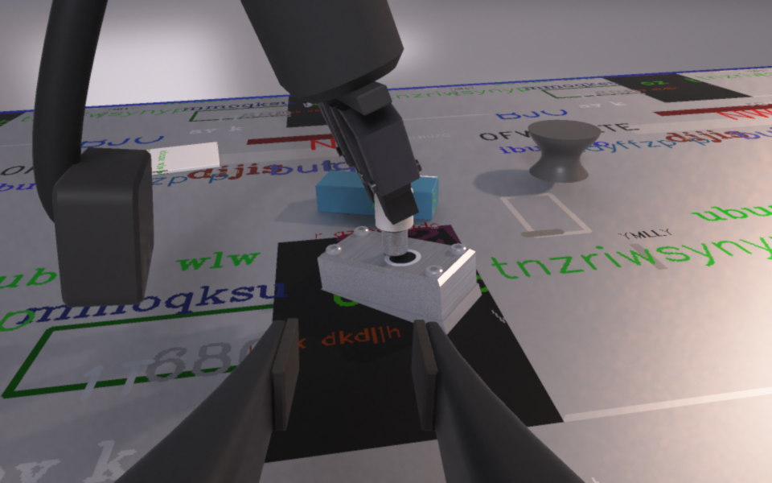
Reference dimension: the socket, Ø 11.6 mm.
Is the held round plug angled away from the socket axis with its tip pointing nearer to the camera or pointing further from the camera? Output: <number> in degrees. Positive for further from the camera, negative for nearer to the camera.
1
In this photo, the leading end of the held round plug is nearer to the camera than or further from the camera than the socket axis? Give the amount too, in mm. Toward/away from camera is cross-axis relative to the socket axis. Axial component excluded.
Further, 2.1 mm
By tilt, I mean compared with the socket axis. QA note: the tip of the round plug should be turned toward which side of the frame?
Right
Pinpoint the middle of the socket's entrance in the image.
(402, 257)
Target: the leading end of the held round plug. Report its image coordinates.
(395, 253)
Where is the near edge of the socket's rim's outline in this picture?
(403, 263)
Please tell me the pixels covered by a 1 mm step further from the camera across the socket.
1.1
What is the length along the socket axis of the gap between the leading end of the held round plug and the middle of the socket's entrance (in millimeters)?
1.4 mm
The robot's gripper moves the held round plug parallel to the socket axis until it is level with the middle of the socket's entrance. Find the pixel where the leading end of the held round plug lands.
(395, 255)
